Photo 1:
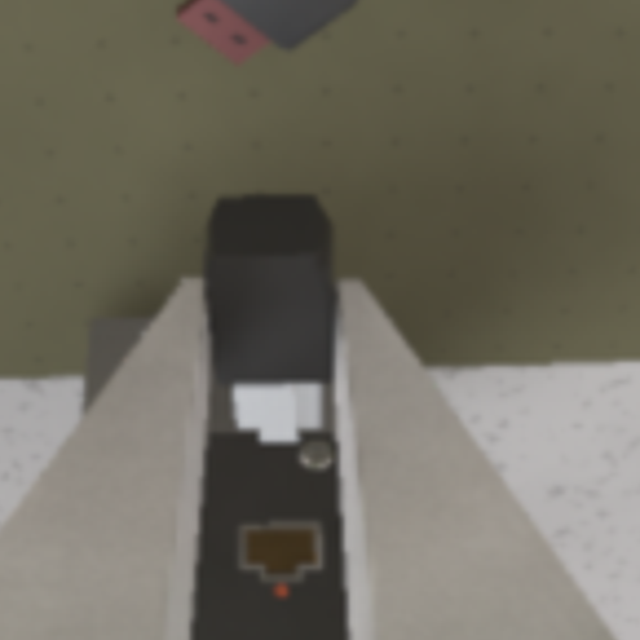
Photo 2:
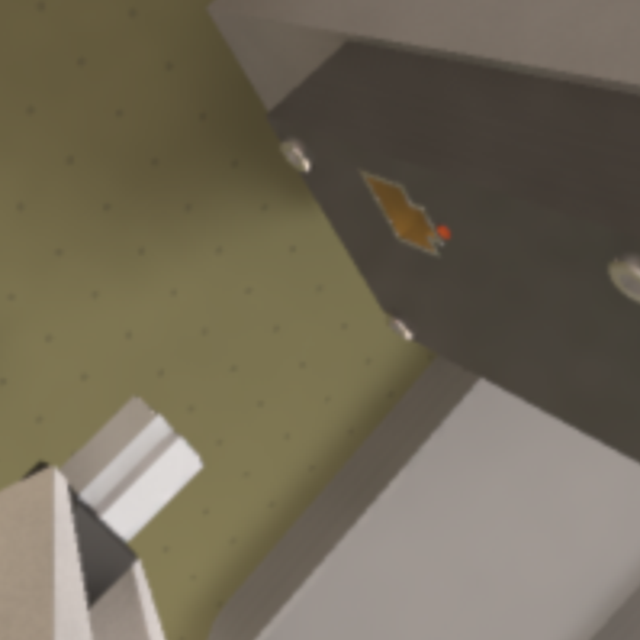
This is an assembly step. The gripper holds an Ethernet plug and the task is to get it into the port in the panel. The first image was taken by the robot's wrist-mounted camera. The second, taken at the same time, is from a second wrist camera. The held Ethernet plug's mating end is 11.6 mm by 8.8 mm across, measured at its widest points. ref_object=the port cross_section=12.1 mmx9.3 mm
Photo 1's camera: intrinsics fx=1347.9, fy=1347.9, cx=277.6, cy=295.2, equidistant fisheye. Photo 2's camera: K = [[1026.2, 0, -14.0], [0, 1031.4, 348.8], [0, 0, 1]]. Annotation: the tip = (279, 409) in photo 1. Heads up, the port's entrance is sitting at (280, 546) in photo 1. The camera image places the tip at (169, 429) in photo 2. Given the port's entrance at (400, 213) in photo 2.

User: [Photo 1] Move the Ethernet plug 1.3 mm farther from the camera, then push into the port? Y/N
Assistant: No. Tilt the Ethernet plug's rear end 2° farther from the camera, pivoting on its tip. Then make that move, and slide it straight in.
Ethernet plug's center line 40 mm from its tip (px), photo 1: (266, 230)
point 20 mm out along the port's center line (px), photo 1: (279, 485)
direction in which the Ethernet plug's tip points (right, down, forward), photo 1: [0.04, 0.60, 0.80]
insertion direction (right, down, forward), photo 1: [0.01, 0.63, 0.77]
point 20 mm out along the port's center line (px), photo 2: (290, 312)
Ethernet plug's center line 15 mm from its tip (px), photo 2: (91, 507)
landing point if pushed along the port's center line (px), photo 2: (406, 215)
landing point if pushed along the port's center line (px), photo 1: (281, 553)
